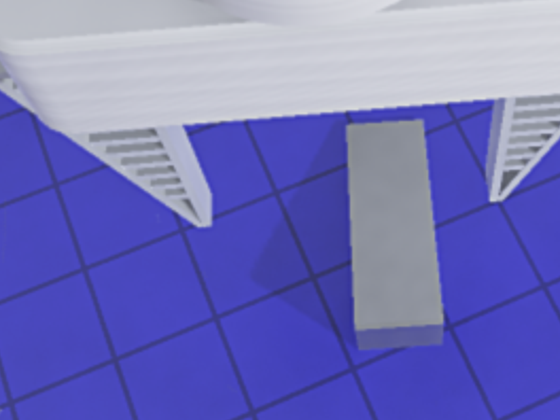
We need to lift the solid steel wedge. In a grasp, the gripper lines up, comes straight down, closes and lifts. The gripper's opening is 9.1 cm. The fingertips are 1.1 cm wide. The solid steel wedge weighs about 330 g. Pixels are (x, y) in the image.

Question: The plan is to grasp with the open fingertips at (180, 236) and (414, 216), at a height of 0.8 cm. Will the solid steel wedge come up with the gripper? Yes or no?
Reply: No
